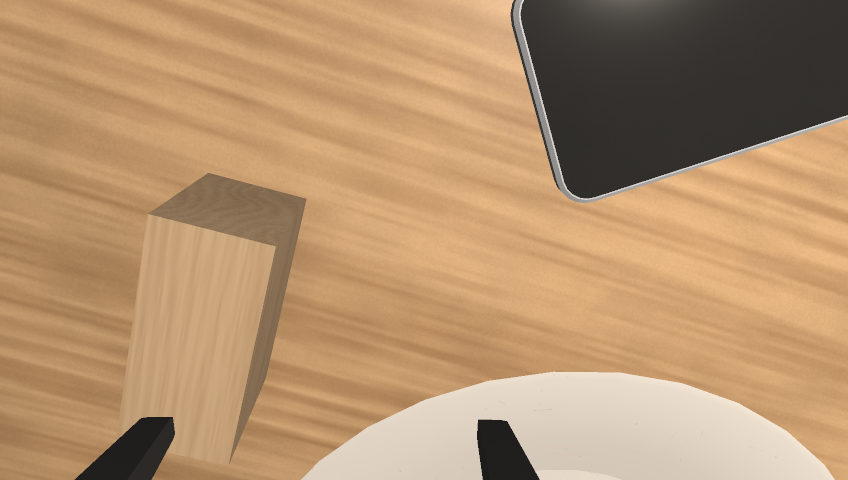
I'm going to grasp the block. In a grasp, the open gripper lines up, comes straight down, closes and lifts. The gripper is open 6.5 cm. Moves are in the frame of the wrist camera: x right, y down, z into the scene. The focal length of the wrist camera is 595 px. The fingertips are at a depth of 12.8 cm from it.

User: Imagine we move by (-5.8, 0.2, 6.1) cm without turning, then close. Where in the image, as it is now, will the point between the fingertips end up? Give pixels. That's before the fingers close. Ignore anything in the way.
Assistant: (176, 372)

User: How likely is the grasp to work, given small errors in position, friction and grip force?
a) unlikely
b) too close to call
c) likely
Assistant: c
